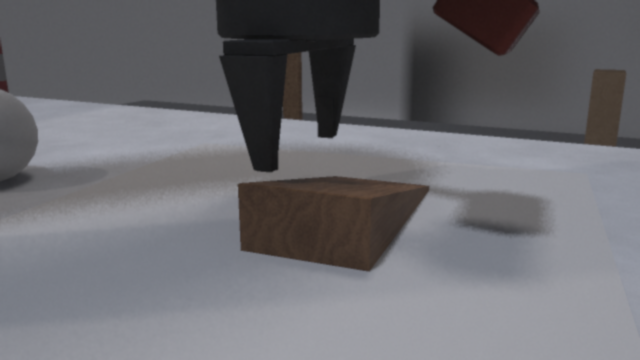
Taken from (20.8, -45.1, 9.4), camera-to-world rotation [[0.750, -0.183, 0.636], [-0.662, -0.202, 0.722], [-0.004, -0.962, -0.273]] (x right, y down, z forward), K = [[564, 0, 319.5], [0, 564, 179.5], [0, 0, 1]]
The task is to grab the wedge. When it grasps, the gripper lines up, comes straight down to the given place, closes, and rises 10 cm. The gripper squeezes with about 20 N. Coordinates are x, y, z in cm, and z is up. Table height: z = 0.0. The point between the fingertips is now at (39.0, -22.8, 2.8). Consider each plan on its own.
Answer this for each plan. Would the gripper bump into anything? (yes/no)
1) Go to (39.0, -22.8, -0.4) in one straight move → yes
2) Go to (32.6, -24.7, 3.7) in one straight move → no
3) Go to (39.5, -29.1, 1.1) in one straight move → yes
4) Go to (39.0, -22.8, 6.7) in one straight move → no
